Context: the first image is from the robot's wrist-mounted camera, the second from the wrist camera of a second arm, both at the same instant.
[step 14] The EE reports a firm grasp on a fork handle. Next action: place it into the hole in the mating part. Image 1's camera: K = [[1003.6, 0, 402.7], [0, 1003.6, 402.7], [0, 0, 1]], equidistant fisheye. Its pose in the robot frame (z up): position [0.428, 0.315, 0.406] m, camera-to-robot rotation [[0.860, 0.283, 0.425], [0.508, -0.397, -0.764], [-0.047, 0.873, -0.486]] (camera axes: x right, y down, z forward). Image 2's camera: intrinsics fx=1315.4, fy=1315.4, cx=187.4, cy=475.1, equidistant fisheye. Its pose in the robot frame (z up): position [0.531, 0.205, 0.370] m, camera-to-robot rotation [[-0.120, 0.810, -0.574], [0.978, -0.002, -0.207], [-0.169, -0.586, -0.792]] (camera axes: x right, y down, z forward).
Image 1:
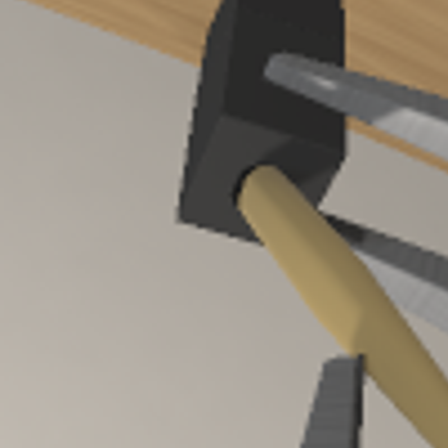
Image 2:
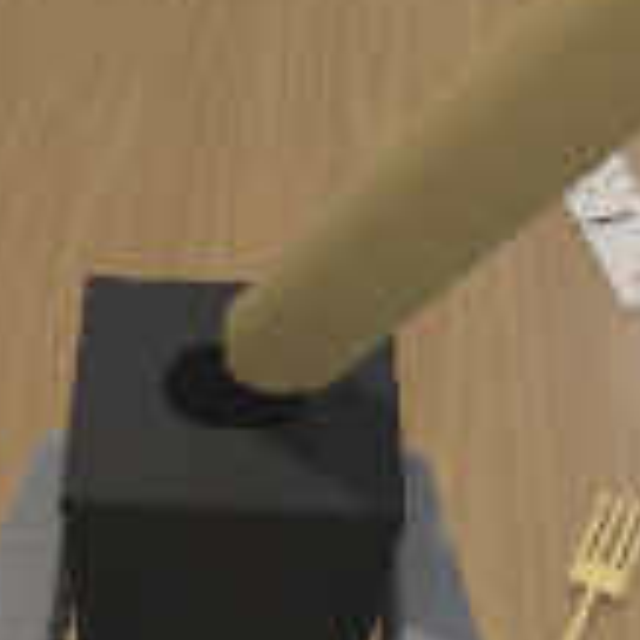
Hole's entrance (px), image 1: [258, 189]
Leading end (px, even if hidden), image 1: [256, 186]
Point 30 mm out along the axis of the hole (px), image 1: [251, 317]
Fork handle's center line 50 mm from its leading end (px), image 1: [354, 307]
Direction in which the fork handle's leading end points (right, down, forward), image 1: [-0.37, -0.49, 0.79]
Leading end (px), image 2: [259, 364]
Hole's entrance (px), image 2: [237, 385]
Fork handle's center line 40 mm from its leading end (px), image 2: [605, 52]
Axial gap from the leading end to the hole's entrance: 1.5 mm
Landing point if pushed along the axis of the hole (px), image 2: [258, 376]
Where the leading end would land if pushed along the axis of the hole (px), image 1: [257, 181]

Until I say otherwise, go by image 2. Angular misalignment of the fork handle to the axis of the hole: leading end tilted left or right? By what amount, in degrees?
Left, 25.7°

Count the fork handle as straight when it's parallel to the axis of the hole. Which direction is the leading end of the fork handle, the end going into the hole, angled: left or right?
left

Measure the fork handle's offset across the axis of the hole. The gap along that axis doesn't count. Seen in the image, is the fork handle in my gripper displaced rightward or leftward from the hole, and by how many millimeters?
Rightward, 1.6 mm

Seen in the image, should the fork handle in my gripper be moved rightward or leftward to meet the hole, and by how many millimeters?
Leftward, 1.6 mm

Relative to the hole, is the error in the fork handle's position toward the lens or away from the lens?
Away from the lens

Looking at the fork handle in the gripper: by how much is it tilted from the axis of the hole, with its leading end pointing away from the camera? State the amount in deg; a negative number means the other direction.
+7.8

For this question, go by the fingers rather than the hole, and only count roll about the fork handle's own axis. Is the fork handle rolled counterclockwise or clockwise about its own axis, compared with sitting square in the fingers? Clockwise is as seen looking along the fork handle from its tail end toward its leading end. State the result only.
Clockwise
